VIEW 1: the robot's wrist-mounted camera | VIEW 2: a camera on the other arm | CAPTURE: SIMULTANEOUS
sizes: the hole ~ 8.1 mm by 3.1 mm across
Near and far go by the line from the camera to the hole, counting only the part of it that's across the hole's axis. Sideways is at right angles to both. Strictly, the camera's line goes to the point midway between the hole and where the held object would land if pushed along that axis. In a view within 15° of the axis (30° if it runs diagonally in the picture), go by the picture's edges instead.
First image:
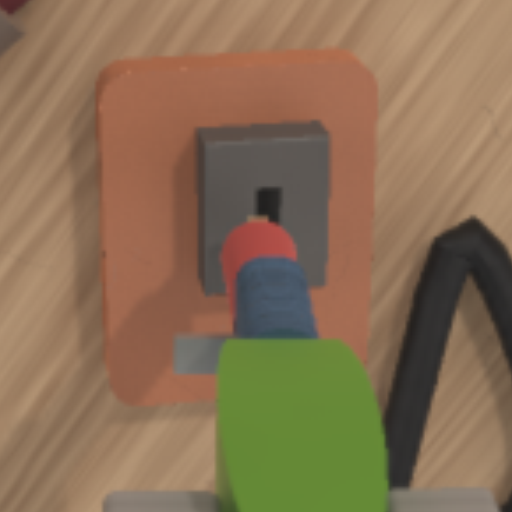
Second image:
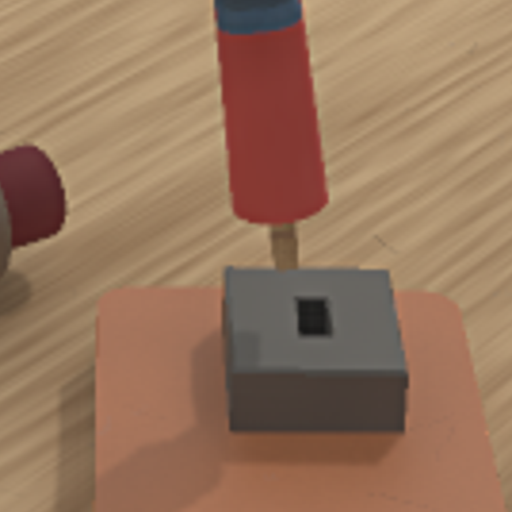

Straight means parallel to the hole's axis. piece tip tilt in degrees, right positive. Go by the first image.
7
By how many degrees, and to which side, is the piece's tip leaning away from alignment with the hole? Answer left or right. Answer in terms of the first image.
7 degrees, right
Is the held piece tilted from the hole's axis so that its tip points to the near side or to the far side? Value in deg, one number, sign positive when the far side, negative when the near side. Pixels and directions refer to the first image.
5
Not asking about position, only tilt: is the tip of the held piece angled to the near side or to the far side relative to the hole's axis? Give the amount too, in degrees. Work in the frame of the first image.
5° to the far side
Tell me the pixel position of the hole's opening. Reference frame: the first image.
[268, 217]
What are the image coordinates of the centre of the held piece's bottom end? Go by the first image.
[255, 239]
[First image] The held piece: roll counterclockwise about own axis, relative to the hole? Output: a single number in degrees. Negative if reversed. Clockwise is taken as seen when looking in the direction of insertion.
-1
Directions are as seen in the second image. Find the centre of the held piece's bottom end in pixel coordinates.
[286, 257]
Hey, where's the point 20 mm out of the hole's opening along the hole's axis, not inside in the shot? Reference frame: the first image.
[302, 277]
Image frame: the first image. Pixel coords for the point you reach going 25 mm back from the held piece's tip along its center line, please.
[268, 319]
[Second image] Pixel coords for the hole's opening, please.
[313, 316]
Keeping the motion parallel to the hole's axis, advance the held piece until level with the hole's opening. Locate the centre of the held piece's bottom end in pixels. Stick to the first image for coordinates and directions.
[246, 220]
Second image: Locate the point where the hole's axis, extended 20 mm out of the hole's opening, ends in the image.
[323, 131]
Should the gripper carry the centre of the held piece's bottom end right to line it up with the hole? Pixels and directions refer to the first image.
Yes
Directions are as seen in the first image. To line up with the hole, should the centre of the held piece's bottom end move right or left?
Right
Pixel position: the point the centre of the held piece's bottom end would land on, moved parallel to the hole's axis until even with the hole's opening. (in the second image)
[283, 317]
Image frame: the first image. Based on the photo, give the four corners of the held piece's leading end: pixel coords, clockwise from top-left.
[249, 218], [263, 218], [262, 259], [248, 259]
